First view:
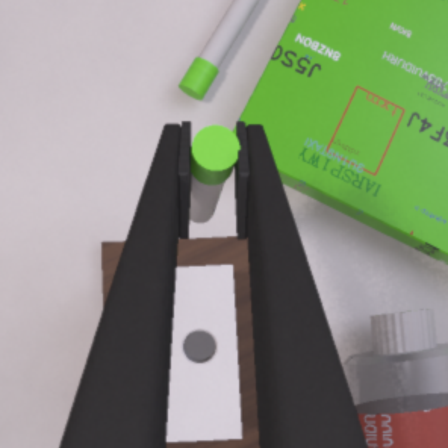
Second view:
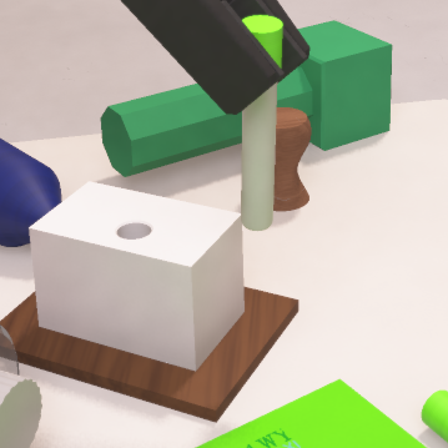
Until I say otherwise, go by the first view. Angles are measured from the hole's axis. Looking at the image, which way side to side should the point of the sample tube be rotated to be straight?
Right
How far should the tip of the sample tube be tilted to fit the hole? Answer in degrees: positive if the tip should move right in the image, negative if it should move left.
+4.0°
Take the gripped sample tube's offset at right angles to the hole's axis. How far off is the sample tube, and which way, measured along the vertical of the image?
38 mm toward the top
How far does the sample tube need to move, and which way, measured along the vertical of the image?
38 mm toward the bottom
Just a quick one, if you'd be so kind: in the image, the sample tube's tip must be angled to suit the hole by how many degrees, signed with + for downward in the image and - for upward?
-4.6°
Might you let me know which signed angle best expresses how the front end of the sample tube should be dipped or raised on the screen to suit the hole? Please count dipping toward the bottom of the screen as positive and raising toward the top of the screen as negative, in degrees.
-4.6°
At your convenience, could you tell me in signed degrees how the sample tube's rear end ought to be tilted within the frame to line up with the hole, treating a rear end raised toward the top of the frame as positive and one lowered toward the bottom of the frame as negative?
-4.6°
